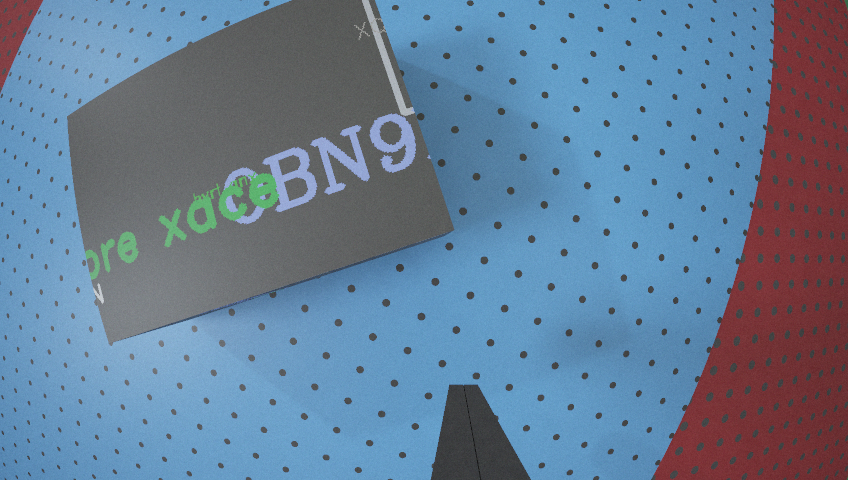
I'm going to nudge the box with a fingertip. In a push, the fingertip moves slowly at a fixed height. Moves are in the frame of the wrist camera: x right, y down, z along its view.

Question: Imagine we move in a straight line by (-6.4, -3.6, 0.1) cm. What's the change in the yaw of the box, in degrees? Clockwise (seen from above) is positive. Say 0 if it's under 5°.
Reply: 19

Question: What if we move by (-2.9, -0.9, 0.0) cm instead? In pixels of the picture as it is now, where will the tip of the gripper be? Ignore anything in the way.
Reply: (342, 367)
